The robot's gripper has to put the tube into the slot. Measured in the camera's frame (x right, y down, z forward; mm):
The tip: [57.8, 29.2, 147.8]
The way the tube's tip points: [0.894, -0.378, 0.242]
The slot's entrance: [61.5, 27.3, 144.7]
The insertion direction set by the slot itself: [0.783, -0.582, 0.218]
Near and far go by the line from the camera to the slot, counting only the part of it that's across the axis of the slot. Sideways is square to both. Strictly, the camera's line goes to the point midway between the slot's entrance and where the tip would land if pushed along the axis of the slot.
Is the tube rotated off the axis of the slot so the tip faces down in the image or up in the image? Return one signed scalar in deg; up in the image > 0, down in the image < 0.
-11.5

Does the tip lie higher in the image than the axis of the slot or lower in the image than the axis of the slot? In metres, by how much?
0.0022 m higher

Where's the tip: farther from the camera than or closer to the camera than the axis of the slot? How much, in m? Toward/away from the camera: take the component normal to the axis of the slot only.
0.0033 m farther
